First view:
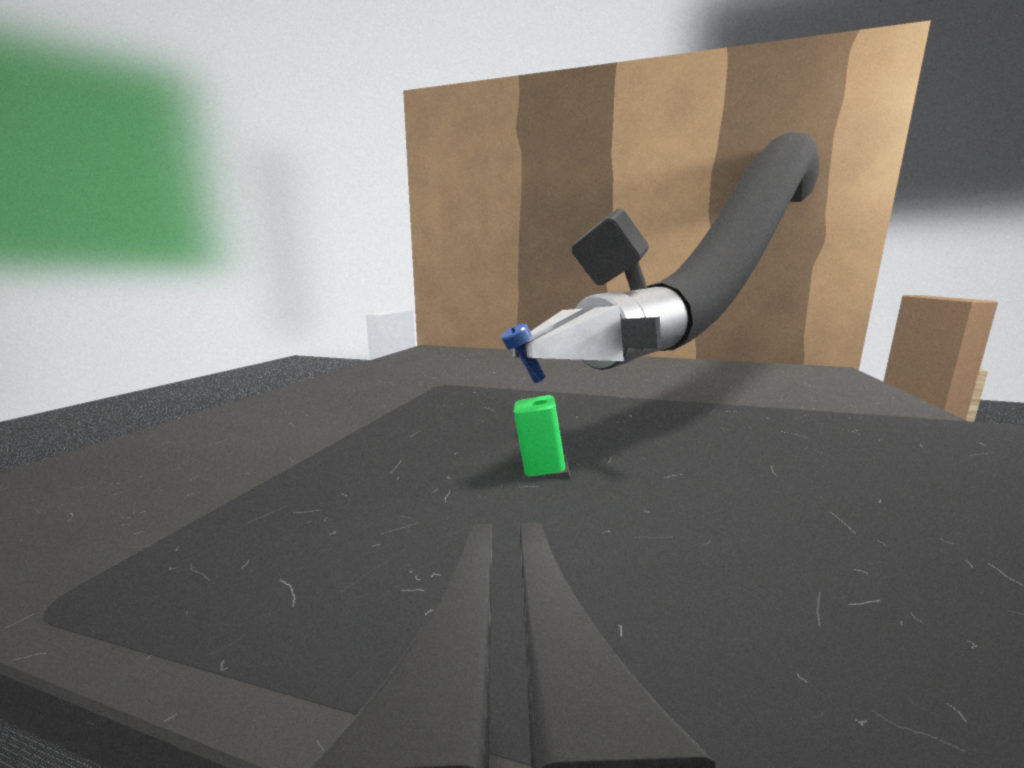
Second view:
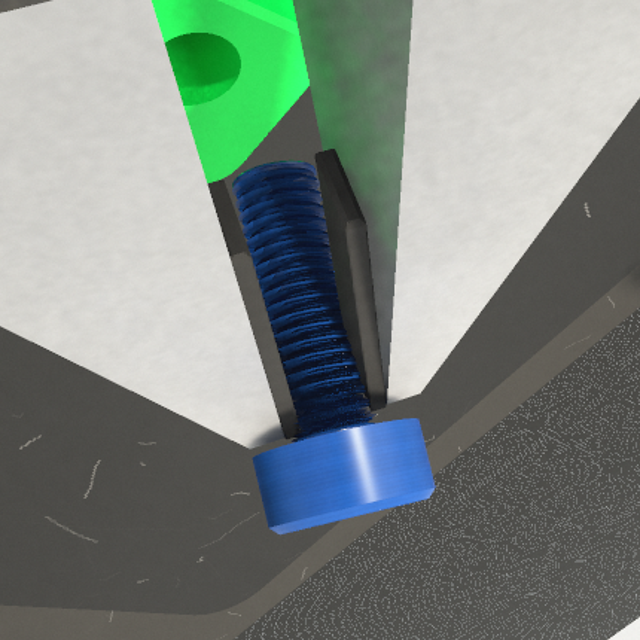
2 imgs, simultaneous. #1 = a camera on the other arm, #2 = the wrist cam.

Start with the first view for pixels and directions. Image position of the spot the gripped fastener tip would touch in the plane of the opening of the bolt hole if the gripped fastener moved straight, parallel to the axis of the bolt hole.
(543, 403)
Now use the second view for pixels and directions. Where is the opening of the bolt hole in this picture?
(194, 70)
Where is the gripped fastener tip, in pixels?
(273, 176)
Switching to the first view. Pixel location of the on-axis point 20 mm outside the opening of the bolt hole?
(535, 375)
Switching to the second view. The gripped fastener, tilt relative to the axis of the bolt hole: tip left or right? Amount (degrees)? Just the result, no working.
Right, 6.5°
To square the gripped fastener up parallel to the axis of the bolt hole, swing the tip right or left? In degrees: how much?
Left, 6.5°
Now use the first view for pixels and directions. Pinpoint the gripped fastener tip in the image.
(539, 379)
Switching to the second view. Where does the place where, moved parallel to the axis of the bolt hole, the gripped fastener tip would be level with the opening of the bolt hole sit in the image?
(231, 63)
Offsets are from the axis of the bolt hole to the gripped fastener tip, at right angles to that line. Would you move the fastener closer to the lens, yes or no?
Yes
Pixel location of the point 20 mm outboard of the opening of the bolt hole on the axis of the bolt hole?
(241, 203)
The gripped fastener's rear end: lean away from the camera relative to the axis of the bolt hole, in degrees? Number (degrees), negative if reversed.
18.6
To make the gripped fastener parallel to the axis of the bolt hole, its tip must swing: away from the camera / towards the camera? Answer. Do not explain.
Away
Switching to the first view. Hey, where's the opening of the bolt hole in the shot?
(539, 402)
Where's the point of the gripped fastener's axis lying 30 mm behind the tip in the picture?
(519, 342)
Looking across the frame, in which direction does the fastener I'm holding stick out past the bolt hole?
To the right.
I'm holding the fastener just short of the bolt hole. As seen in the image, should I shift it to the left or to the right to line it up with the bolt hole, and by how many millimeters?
To the left, 3 mm
